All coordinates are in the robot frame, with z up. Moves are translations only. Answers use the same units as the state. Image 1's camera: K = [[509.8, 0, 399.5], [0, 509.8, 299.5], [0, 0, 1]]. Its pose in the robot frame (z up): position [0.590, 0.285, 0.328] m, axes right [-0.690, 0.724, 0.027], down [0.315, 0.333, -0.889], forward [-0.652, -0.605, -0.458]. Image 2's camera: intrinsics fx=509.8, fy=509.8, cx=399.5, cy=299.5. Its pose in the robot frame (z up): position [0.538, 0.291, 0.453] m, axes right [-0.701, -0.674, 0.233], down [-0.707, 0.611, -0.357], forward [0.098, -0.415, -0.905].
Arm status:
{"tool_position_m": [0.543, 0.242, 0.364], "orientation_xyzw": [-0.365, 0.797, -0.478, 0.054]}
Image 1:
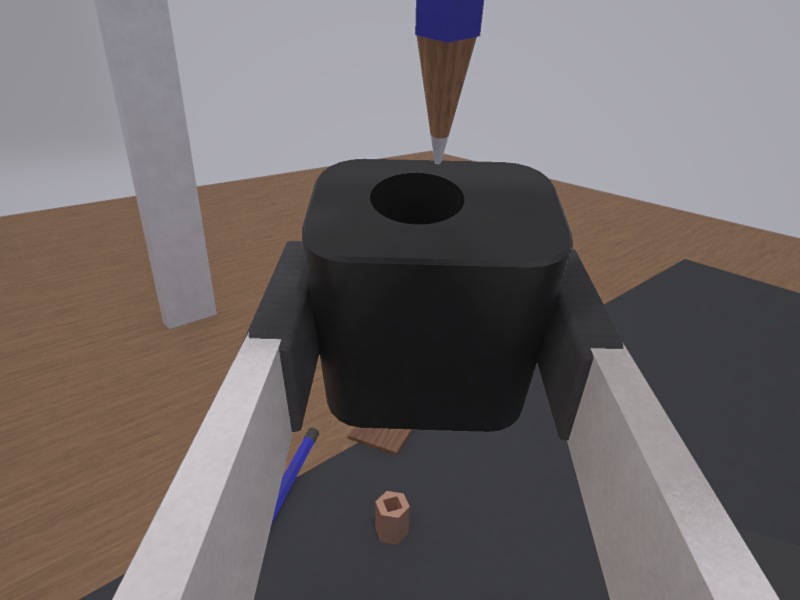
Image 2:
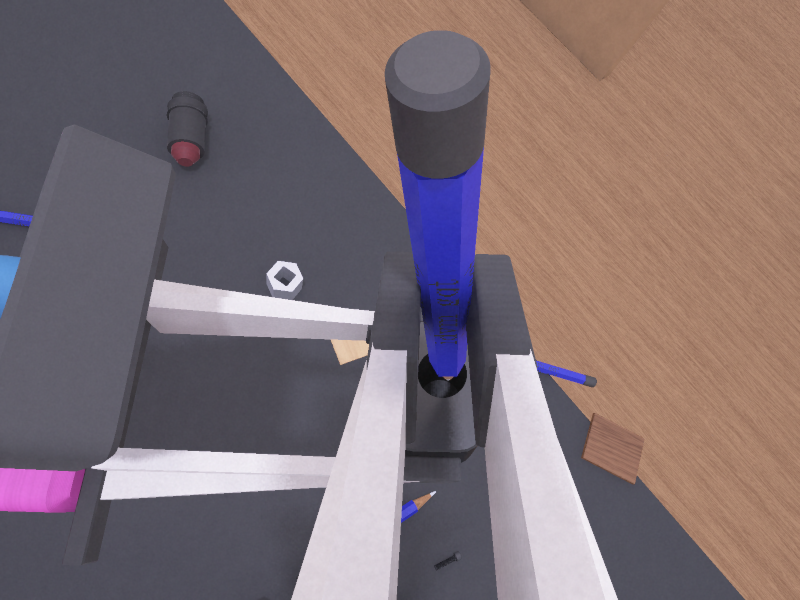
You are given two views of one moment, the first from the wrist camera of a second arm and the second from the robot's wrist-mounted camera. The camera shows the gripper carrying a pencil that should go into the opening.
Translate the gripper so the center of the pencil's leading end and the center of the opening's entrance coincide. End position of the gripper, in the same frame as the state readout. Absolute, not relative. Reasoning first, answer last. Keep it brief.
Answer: Now at [0.543, 0.242, 0.364]
Move by [0.002, -0.002, -0.006]
x: 0.543 + 0.002 = 0.545
y: 0.242 - 0.002 = 0.240
z: 0.364 - 0.006 = 0.358
=> [0.545, 0.240, 0.358]
